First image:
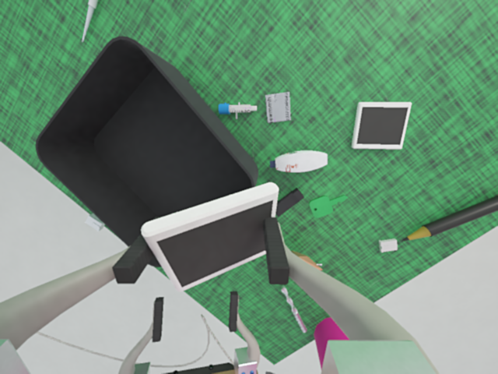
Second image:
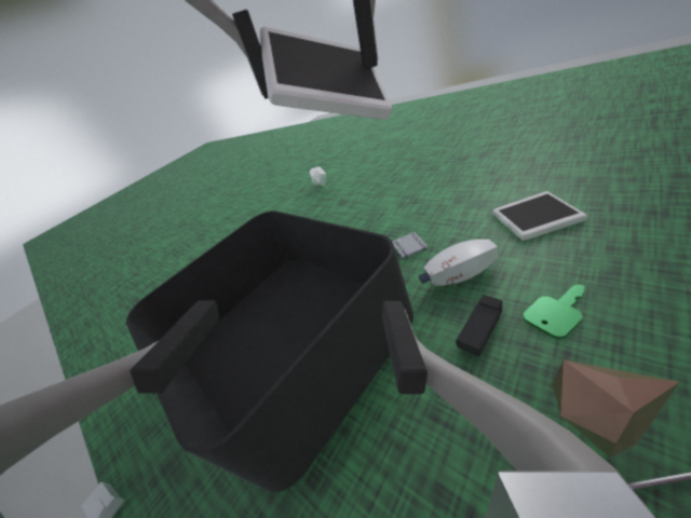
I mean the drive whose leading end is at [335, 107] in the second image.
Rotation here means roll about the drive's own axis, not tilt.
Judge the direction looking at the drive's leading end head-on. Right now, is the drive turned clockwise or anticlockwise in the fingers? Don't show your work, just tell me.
Clockwise
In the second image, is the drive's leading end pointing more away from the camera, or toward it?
Toward
